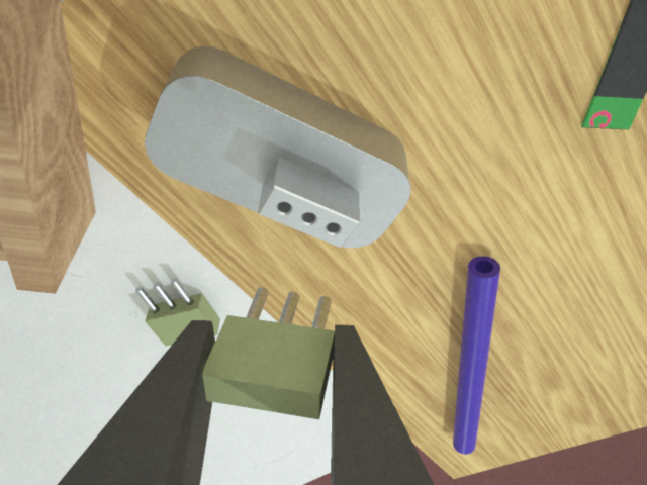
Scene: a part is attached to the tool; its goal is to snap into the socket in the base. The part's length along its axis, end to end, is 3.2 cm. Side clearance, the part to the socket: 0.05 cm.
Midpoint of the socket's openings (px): (308, 218)
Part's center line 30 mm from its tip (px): (263, 391)
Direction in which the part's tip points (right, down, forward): [0.17, -0.59, 0.79]
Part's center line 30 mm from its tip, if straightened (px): (284, 400)
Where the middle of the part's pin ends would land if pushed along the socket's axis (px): (300, 216)

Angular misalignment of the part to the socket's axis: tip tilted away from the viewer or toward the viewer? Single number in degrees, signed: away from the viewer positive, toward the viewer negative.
4

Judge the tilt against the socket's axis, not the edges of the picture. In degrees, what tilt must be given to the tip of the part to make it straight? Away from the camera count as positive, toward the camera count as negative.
-4°

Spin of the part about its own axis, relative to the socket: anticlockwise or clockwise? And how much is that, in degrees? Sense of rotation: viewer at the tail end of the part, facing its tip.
Anticlockwise, 27 degrees

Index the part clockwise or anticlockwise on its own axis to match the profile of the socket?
Clockwise

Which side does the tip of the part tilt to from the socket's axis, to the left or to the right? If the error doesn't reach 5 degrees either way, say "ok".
Right

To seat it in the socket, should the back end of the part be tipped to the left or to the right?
right

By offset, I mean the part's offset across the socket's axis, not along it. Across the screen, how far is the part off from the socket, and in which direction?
2 mm to the left

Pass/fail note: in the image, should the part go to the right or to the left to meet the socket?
To the right

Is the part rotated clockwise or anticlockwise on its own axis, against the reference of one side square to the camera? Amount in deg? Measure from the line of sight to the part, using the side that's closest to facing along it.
Anticlockwise, 13 degrees

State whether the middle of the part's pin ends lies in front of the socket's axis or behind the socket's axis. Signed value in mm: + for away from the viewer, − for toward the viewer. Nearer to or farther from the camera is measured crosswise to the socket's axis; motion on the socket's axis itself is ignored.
-1

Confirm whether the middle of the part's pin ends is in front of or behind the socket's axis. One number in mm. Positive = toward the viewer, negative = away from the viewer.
1
